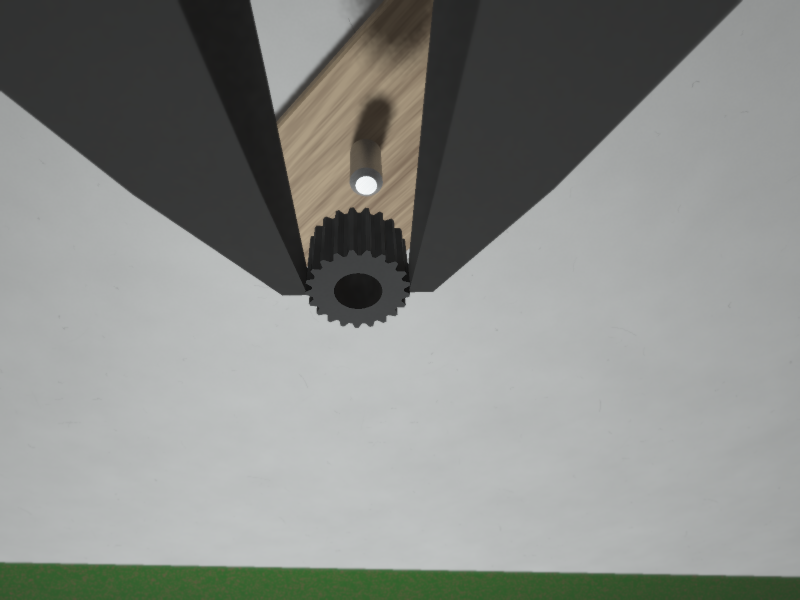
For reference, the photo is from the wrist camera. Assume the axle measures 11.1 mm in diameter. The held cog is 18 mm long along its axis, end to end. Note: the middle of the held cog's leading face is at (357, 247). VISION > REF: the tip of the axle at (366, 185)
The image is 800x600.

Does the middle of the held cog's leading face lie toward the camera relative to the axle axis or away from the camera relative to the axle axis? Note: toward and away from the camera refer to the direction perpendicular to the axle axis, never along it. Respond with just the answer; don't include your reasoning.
Toward
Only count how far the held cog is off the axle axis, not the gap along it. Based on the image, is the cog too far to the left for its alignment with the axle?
Yes
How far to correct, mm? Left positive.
-2.8 mm
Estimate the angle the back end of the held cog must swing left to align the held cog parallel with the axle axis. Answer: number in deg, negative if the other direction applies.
0
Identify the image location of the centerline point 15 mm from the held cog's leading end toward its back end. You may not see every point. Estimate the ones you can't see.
(358, 282)
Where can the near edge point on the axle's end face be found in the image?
(366, 176)
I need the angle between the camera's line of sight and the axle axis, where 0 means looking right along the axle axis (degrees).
32°
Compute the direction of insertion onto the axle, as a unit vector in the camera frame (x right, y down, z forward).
[-0.06, -0.70, 0.71]
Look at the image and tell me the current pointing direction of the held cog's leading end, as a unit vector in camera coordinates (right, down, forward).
[-0.06, -0.68, 0.73]
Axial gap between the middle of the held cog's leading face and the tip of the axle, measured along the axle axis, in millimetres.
34.9 mm
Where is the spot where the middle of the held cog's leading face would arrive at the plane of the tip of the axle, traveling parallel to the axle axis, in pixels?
(357, 180)
